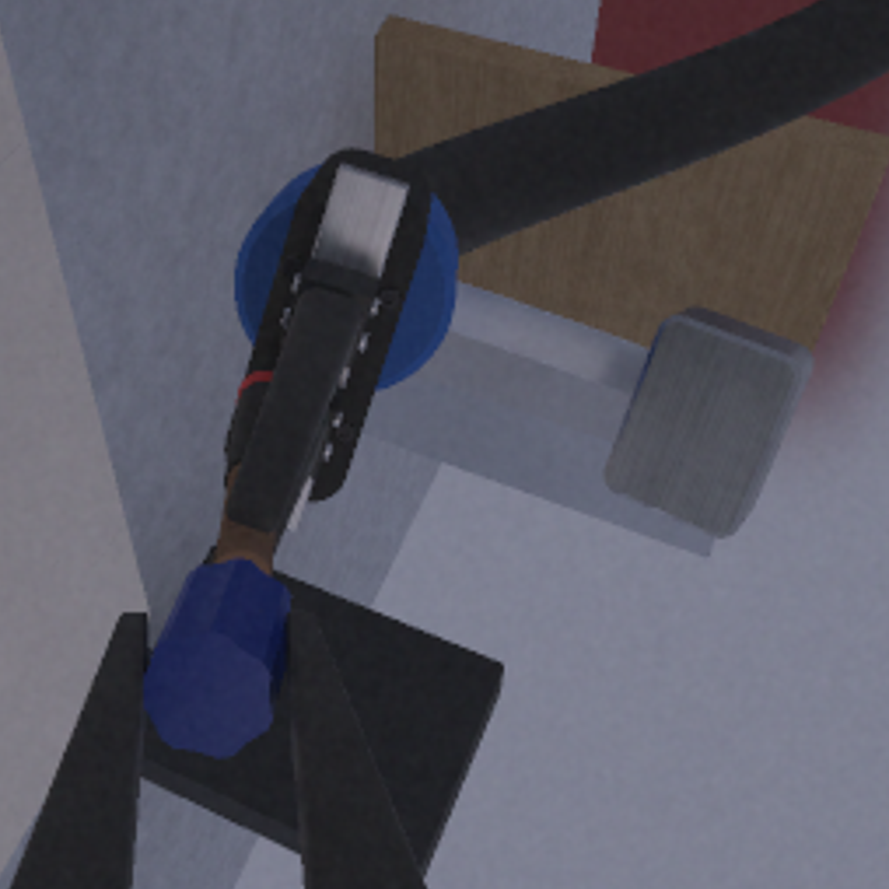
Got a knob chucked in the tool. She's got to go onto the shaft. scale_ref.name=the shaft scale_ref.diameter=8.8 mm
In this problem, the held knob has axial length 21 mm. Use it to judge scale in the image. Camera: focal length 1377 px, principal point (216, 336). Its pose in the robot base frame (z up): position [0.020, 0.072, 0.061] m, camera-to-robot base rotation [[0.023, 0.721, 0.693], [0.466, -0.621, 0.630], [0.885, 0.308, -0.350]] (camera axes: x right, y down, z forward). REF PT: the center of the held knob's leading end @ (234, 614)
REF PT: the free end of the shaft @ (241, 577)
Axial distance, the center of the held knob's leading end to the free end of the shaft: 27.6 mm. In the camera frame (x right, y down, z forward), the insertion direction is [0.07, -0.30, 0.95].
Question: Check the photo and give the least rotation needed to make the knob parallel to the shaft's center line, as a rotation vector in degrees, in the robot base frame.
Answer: [-4, 3, 2]
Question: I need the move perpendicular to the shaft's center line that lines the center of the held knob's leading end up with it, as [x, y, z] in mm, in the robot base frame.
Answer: [8.1, -3.9, 1.1]
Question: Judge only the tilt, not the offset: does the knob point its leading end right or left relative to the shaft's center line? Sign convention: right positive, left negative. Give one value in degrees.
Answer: +5
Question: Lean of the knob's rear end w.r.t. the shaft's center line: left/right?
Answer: left
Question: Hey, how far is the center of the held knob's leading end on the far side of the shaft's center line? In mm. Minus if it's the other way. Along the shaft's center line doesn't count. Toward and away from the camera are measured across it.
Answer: -9.1
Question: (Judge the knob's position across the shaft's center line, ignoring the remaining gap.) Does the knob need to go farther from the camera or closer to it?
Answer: Farther from the camera, by 9.1 mm.
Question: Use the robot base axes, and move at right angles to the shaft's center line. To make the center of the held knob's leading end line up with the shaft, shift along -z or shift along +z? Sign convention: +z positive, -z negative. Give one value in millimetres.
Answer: +1.1
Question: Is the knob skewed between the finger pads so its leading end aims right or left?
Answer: right
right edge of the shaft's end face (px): (270, 581)
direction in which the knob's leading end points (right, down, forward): [0.16, -0.23, 0.96]
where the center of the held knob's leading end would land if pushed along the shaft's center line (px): (246, 521)
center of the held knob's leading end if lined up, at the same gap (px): (229, 676)
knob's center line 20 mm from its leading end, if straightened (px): (223, 700)
